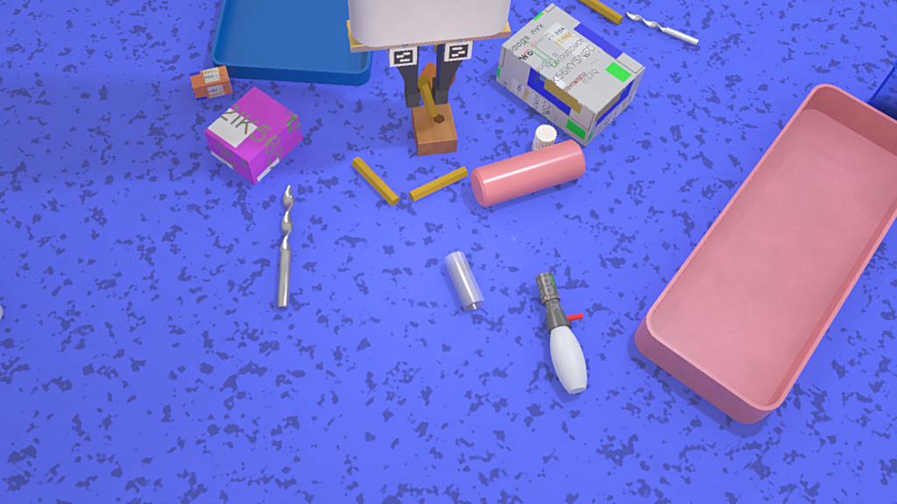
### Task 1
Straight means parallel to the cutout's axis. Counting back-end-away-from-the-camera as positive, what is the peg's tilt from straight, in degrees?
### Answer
-8.5 degrees
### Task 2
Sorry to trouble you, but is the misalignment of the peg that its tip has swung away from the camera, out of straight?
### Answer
Yes
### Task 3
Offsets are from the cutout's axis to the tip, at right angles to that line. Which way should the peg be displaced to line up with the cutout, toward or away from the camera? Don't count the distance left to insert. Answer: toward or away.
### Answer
toward
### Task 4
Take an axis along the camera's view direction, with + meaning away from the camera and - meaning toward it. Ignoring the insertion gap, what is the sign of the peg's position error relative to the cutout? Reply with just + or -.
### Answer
+
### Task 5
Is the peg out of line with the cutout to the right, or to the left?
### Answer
left
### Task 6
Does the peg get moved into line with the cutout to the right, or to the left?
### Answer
right
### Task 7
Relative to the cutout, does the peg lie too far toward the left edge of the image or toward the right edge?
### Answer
It lies too far toward the left edge.
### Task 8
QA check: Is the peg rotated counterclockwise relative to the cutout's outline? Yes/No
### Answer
No
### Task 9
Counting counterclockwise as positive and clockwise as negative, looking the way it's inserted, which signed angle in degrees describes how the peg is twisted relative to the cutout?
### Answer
-12.8°
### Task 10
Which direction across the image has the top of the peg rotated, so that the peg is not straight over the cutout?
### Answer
Left
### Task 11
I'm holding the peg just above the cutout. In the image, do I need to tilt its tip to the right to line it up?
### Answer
No
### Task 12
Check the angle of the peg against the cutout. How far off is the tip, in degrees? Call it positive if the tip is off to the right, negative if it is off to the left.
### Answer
+10.2°
